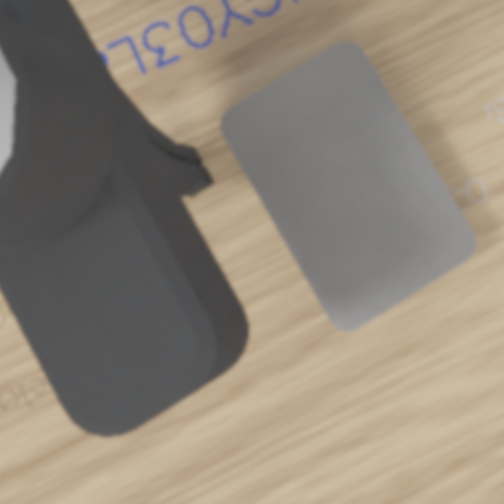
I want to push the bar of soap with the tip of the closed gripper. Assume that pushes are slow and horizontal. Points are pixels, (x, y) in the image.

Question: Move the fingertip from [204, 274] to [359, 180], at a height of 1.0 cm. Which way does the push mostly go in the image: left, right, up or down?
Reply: right

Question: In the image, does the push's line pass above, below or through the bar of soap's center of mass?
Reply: Through it

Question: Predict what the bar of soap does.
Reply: It slides along with almost no turn.
